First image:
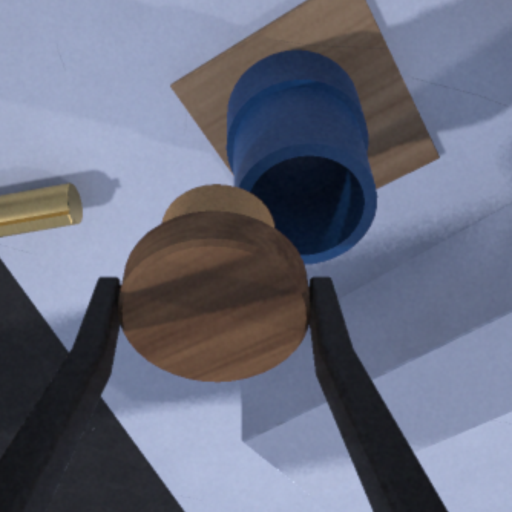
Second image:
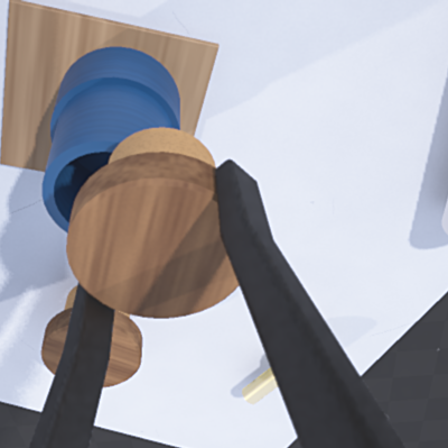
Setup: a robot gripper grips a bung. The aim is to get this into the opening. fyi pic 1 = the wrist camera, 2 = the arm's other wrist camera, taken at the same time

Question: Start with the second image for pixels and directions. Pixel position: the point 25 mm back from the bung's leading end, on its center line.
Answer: [159, 243]
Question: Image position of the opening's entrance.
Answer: [107, 197]
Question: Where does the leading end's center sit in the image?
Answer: [162, 175]
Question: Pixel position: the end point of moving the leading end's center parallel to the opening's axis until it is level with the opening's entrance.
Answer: [163, 150]
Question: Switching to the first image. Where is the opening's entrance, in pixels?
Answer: [305, 208]
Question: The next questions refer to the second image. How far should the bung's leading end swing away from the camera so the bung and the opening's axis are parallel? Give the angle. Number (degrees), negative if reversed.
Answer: 0
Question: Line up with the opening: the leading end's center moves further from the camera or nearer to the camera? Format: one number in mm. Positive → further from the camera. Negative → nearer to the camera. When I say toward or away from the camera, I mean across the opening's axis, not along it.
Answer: 16.3
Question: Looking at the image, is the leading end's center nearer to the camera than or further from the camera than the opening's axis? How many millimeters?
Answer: nearer, 16.3 mm
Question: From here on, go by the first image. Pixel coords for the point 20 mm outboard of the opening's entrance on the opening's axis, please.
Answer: [312, 258]
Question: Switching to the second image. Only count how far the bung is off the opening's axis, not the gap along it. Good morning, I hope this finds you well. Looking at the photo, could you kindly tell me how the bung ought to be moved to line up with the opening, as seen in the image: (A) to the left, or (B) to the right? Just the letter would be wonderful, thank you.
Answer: A
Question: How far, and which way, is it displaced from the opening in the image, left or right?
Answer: 13.2 mm right
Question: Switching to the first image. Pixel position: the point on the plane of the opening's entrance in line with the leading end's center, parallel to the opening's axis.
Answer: [218, 206]
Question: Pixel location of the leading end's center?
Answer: [217, 233]
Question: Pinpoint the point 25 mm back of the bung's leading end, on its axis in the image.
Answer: [214, 304]
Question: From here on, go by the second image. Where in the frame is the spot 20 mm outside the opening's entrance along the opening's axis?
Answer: [100, 246]
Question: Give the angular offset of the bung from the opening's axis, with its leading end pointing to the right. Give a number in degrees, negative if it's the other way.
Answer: 0
